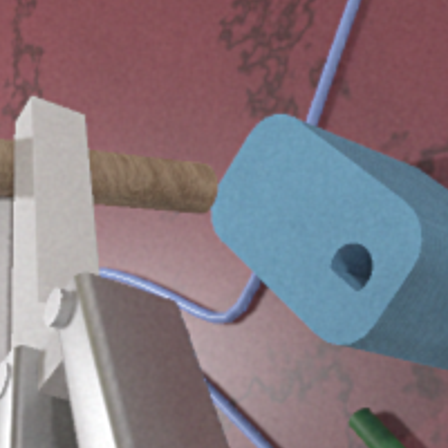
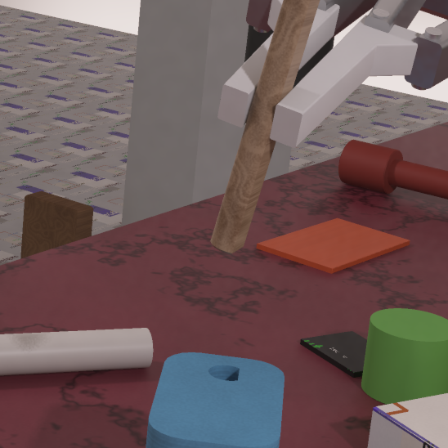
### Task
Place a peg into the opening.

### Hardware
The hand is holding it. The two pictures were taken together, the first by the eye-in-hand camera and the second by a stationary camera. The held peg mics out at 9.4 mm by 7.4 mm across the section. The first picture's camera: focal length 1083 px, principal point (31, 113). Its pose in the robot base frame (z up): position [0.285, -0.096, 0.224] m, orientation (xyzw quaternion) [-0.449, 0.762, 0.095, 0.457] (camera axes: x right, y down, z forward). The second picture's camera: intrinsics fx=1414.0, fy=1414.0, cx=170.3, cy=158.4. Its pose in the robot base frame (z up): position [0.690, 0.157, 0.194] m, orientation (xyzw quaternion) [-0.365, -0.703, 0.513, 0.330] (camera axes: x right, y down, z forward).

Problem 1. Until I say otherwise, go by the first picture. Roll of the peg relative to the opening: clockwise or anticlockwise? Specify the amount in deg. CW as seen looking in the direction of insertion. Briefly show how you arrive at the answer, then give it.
Across its tip, its midline runs from (194, 200) to (212, 177)
Matched to the opening, that would run from (197, 203) to (209, 174)
So it's rolled about 18° clockwise
Final answer: 18° clockwise
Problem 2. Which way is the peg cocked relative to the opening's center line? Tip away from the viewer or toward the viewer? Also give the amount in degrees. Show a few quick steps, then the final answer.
If it were straight, the peg would be seen about 46° from end-on
It's seen about 51° from end-on
Its rear end leans 51 - 46 = 5° away from the viewer, so its tip points toward the viewer
Final answer: 5° toward
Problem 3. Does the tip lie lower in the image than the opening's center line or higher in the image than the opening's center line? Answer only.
Higher
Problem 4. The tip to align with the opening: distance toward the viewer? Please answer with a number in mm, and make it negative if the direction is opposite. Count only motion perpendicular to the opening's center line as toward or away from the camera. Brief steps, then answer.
The first picture: tip at (203, 189), opening at (351, 267)
The second picture: tip at (227, 247), opening at (227, 372)
Let g be the gap along the axis, d the offset away from the first picture's camera, and s the offset downward in the first picture
s ≈ -5.8 mm
In the first picture it looks 28.6 mm out along the axis: 0.61 g + 0.79 d + 0.02 s = 28.6
In the second picture it looks 30.8 mm out along the axis: 0.92 g - 0.37 d + 0.12 s = 30.8
Solving: g = 37.3 mm, d = 7.6 mm
Final answer: 7.6
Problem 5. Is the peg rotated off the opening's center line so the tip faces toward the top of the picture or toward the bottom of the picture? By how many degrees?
9° up
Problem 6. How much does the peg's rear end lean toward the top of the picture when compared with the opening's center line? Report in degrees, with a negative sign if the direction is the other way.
-9
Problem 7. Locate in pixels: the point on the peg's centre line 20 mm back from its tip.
(113, 179)
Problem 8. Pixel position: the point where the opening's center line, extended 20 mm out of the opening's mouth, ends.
(285, 247)
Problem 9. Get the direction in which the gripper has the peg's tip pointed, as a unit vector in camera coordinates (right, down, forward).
[0.86, 0.12, 0.49]
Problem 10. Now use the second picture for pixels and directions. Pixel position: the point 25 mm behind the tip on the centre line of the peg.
(256, 155)
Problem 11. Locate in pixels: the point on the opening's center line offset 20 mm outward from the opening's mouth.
(235, 301)
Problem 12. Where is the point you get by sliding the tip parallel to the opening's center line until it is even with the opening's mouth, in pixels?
(213, 385)
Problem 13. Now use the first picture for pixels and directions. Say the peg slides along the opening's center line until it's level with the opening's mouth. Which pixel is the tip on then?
(330, 230)
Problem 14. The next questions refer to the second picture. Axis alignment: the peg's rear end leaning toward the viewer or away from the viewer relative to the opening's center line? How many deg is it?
2° toward
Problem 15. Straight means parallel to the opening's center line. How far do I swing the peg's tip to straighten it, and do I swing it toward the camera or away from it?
2°, toward the camera
